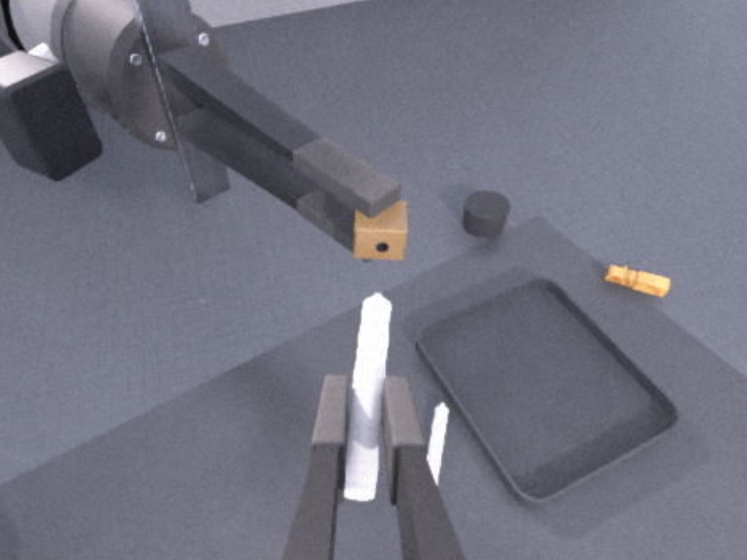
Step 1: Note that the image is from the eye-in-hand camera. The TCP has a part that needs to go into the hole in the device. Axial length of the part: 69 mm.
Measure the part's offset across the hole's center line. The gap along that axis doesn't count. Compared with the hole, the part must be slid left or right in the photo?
Right
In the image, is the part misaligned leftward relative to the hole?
Yes
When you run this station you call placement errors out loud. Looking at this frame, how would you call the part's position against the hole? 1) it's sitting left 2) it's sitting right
1
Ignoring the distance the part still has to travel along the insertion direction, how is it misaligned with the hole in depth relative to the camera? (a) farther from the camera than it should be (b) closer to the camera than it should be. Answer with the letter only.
a
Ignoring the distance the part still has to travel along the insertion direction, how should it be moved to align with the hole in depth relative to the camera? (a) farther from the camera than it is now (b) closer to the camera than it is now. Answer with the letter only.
b
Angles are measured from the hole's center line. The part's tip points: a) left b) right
b
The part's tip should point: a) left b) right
a
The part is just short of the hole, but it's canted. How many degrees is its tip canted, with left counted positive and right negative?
-5°
